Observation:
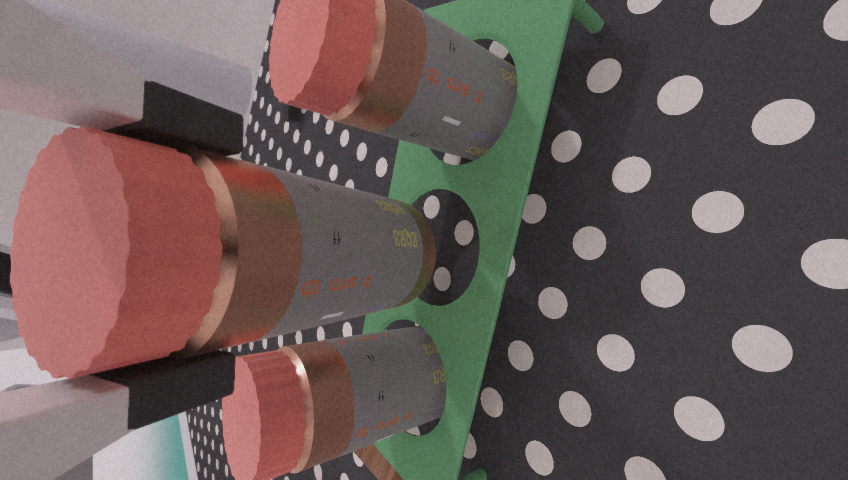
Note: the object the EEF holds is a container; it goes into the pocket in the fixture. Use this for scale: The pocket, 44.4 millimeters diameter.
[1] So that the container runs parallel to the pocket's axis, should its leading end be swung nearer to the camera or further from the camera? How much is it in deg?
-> nearer, 21°

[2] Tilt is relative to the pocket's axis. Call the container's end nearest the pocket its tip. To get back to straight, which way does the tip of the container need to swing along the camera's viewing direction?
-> Toward the camera

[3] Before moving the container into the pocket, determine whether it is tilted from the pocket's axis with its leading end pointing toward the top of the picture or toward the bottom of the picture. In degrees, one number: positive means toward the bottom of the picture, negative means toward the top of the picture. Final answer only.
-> 0

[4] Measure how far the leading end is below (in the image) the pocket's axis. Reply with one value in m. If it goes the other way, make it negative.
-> 0.0028

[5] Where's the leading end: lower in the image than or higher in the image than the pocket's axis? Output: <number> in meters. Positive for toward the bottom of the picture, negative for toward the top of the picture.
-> 0.0028
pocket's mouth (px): (432, 246)
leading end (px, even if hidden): (390, 253)
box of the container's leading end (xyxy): [352, 206, 432, 300]
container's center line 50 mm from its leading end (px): (276, 252)
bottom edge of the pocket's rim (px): (430, 305)
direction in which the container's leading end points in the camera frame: [0.45, 0.05, 0.89]
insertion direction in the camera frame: [0.74, 0.05, 0.67]
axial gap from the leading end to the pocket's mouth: 0.0186 m
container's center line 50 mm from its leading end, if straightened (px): (237, 249)
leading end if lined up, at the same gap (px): (393, 245)
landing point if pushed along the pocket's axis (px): (429, 254)
